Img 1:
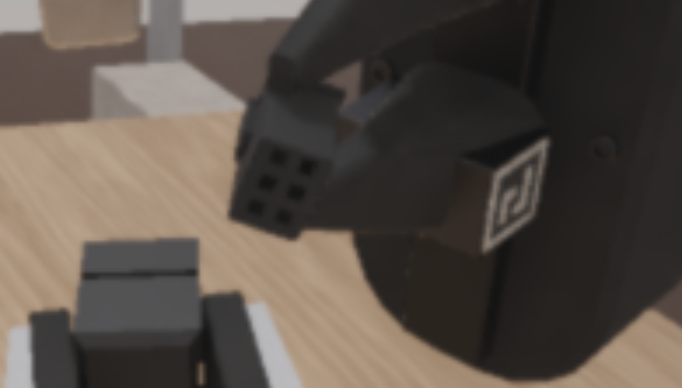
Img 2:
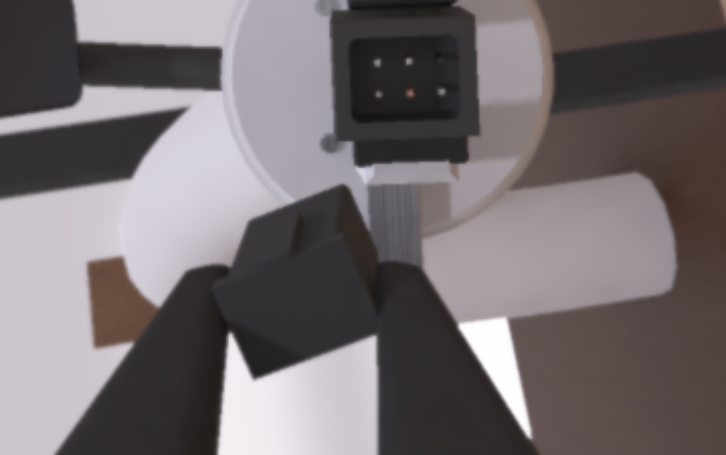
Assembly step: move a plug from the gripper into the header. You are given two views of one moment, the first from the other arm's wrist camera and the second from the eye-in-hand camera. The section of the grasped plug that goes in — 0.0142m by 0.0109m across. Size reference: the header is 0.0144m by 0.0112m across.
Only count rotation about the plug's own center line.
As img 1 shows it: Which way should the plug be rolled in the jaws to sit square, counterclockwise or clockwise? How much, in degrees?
Counterclockwise, 20°

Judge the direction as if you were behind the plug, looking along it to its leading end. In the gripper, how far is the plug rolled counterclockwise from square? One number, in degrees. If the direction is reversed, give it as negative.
20

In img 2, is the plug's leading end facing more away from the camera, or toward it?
Away

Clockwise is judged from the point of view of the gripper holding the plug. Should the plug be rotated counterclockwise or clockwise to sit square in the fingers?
Clockwise

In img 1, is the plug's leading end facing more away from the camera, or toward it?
Toward
